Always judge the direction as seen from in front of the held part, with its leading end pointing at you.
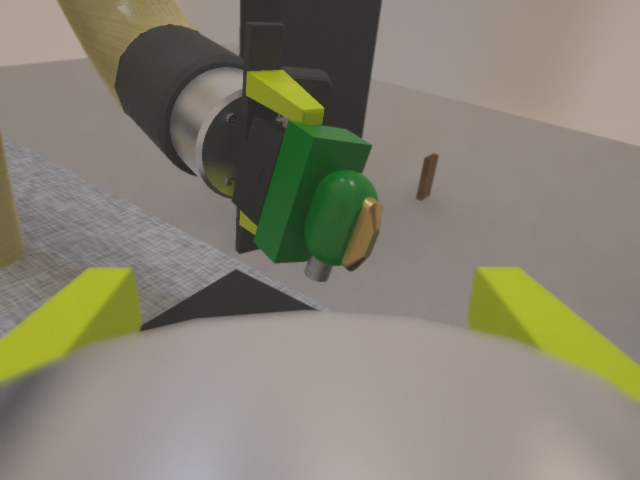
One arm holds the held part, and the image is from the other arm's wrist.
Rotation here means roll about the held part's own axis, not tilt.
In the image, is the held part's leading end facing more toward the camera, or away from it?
Toward
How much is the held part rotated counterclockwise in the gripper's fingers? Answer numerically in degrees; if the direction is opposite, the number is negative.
-13
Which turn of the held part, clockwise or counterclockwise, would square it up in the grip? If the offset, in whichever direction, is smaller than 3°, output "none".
Counterclockwise
